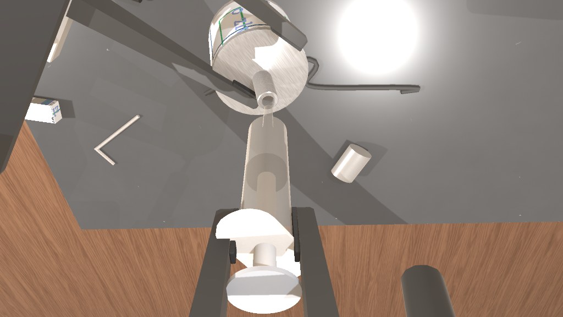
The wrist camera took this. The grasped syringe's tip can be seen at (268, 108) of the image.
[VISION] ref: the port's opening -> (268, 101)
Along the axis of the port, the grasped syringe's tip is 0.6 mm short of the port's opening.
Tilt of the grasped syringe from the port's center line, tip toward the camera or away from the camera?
away
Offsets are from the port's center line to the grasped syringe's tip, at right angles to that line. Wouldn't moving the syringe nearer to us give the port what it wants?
Yes
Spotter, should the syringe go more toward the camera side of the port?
Yes
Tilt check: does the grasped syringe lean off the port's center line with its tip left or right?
right
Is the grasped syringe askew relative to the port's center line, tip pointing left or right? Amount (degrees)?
right, 8°
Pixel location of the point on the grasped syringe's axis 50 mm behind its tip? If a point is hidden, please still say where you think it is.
(266, 169)
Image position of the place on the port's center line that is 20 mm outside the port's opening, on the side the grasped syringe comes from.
(274, 125)
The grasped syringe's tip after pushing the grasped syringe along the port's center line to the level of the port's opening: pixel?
(268, 107)
